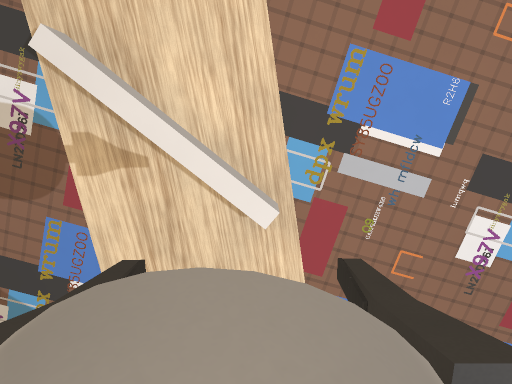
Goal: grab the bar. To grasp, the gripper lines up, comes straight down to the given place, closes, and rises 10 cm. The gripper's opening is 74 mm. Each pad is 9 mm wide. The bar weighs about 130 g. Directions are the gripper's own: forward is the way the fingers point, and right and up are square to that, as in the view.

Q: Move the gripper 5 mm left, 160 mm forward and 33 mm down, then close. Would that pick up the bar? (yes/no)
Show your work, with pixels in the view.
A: Open fingertips: [205, 220] and [286, 219]
Their height above the table: 20 mm
Way in: clear.
The fingers overlap it by 11 mm from their tips.
They meet a corner or a slope.
That's too steep for friction to hold.
Answer: no

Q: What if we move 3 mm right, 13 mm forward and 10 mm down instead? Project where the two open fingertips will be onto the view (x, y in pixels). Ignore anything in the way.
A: [164, 277] and [335, 275]

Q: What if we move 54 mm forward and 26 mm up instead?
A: [176, 178] and [314, 177]
